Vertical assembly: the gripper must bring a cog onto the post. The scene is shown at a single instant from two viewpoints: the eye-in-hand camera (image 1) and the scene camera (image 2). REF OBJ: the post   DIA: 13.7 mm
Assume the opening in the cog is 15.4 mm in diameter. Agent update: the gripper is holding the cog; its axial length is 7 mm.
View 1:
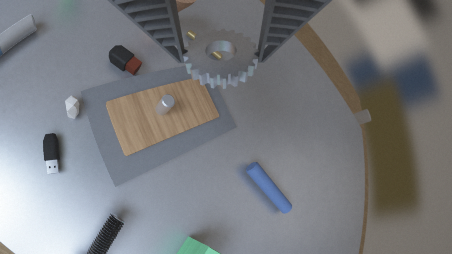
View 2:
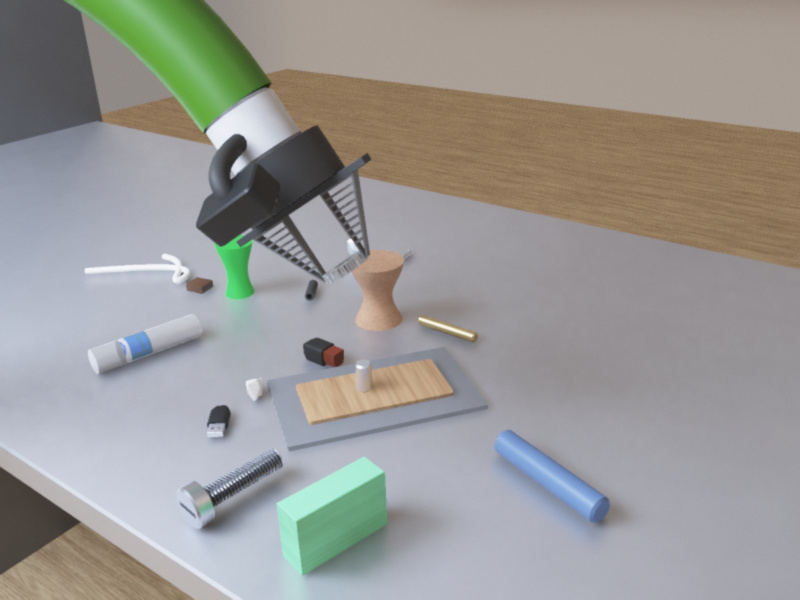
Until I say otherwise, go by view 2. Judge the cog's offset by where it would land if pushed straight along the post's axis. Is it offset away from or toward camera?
Toward
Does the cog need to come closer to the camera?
No.
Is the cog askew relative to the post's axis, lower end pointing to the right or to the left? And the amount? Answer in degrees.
Right, 31 degrees
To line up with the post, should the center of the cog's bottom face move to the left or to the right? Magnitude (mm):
Right, 7.5 mm
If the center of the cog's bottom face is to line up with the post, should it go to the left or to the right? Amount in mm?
Right, 7.5 mm
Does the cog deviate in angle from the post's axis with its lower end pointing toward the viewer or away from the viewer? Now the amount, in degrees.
Toward, 17 degrees
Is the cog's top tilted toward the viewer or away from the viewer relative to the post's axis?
Away
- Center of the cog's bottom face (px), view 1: (221, 60)
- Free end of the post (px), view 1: (168, 100)
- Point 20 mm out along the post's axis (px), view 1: (176, 91)
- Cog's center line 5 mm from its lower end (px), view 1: (221, 53)
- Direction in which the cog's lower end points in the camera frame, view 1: [-0.01, 0.42, 0.91]
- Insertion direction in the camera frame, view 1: [-0.57, 0.28, 0.77]
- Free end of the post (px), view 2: (363, 362)
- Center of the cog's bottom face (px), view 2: (348, 270)
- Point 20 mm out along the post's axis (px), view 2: (362, 342)
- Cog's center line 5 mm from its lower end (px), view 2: (344, 265)
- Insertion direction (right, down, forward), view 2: [0.03, 0.89, 0.45]
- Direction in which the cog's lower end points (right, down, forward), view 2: [0.55, 0.82, 0.17]
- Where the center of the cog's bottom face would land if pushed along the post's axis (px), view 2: (354, 374)
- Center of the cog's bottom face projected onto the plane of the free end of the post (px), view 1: (164, 117)
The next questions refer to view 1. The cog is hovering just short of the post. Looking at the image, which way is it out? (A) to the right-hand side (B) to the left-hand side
B
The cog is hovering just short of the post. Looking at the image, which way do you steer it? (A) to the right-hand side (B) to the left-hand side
A
